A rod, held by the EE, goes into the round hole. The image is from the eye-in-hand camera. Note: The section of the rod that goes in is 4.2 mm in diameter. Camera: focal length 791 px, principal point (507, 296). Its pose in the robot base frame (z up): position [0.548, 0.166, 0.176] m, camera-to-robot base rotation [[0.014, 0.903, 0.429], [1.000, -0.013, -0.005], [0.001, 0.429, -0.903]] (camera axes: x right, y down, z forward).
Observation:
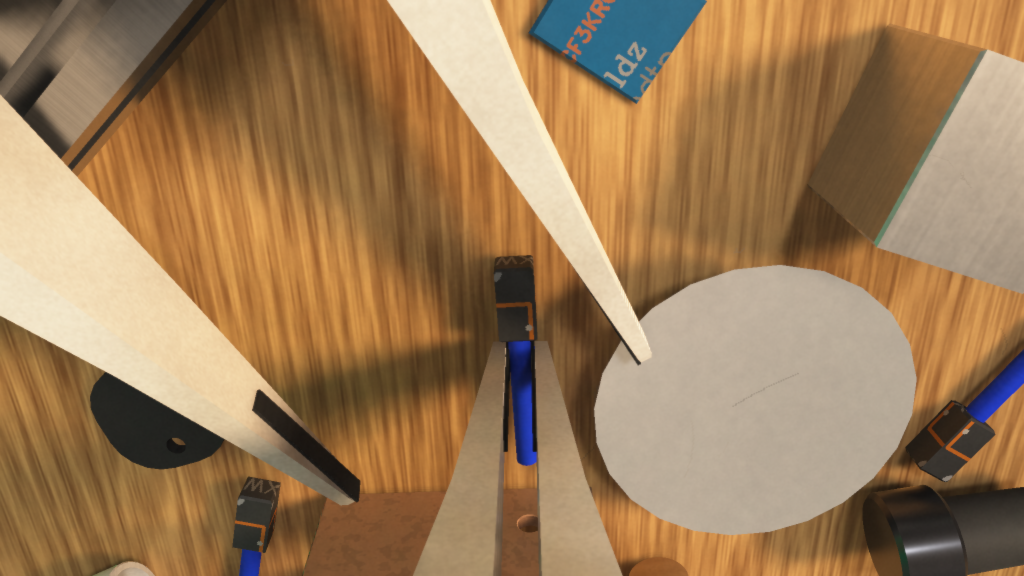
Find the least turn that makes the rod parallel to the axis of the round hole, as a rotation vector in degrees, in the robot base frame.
[0, 2, -2]
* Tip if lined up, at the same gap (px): (528, 476)
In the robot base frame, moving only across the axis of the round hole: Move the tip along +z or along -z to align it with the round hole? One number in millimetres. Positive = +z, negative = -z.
5
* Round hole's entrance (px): (529, 523)
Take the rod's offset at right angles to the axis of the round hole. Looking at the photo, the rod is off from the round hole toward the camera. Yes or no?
No
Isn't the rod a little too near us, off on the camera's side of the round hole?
No
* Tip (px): (527, 460)
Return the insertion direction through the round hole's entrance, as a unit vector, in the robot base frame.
[1.00, 0.02, 0.00]
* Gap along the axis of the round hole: 12 mm
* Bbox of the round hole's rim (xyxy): [517, 515, 541, 531]
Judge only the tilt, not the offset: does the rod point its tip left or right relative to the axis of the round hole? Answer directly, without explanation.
Right
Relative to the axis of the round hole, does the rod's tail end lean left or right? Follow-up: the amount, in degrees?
Left, 2°
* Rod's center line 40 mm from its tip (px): (514, 279)
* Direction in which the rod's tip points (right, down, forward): [0.07, 0.92, 0.40]
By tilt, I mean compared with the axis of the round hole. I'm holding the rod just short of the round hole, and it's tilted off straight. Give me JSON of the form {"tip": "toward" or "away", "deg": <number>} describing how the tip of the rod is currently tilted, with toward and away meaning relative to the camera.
{"tip": "toward", "deg": 2}
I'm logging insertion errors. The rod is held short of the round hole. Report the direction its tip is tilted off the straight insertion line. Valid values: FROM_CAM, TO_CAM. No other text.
TO_CAM
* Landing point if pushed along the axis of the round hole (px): (528, 506)
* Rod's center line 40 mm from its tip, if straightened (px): (520, 282)
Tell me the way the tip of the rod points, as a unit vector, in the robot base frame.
[1.00, 0.05, 0.03]
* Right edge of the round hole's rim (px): (542, 522)
